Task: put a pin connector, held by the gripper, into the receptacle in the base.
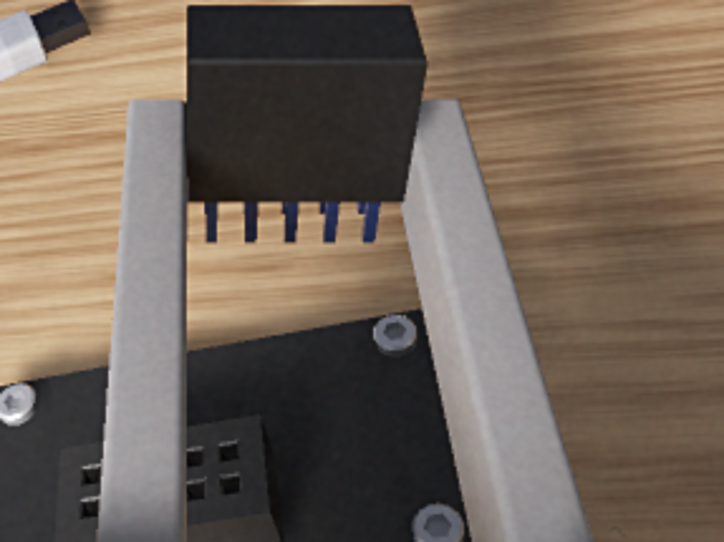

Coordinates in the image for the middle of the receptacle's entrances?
(159, 479)
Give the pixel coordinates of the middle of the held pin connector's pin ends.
(288, 224)
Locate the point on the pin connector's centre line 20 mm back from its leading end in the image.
(297, 107)
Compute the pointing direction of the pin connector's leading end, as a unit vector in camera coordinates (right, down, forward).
[0.00, 0.78, 0.62]
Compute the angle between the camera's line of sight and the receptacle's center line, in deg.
33.8
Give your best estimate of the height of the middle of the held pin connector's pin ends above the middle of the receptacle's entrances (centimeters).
3.1
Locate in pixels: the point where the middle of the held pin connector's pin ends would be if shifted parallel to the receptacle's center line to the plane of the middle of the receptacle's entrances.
(327, 362)
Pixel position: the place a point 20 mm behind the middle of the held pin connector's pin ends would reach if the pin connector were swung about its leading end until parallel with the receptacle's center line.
(256, 113)
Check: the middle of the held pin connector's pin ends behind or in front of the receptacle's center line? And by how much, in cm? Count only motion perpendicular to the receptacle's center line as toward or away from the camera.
0.8 cm behind
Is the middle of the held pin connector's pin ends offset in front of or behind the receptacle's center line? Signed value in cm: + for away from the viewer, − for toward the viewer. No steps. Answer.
0.8
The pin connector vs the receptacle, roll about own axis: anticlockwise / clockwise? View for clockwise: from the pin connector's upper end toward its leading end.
clockwise
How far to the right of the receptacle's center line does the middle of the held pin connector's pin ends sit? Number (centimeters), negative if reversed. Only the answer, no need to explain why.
2.9
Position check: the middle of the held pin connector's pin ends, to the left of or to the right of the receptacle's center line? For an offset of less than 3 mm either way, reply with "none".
right
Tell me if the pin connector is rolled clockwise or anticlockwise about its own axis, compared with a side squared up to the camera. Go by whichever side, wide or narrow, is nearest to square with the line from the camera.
anticlockwise
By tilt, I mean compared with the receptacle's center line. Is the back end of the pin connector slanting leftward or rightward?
It slants rightward.
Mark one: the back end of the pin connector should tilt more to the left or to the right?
left
